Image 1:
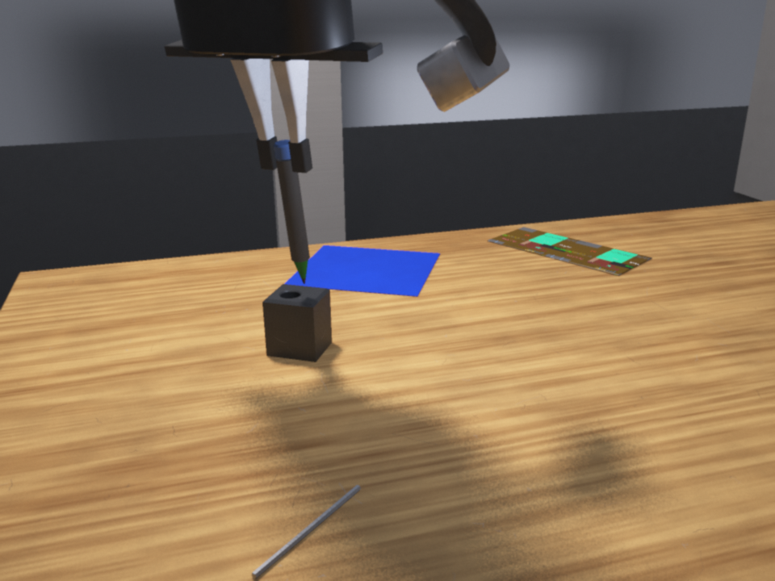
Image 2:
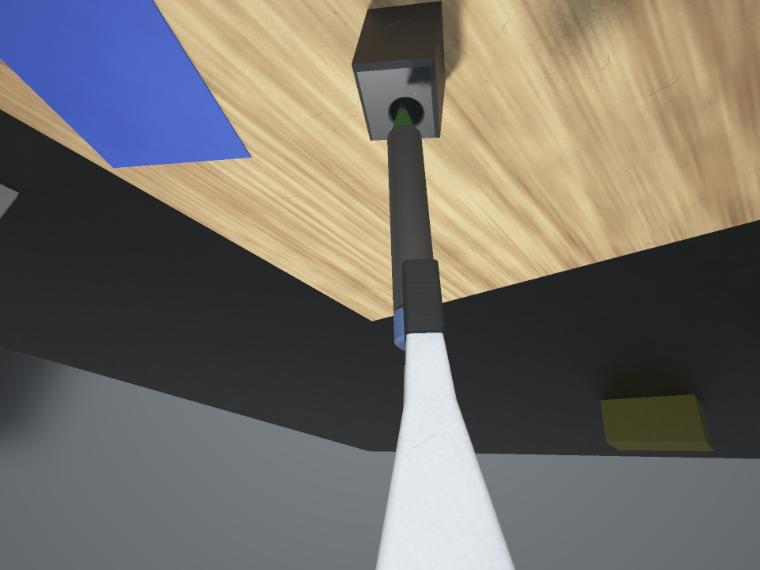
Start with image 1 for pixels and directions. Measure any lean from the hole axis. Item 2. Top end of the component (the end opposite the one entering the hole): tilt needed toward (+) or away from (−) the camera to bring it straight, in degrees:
-8°
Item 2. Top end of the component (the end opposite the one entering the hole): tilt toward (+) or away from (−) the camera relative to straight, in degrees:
8°
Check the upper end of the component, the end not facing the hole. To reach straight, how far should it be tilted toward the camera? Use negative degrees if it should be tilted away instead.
-8°
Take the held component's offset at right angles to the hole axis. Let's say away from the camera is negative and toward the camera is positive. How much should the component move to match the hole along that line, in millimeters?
-5 mm
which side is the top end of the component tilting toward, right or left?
left
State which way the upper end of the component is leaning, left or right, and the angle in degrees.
Left, 5 degrees
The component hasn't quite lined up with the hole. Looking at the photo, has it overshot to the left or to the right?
It has overshot to the right.
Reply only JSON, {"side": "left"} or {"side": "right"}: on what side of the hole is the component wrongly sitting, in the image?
{"side": "right"}
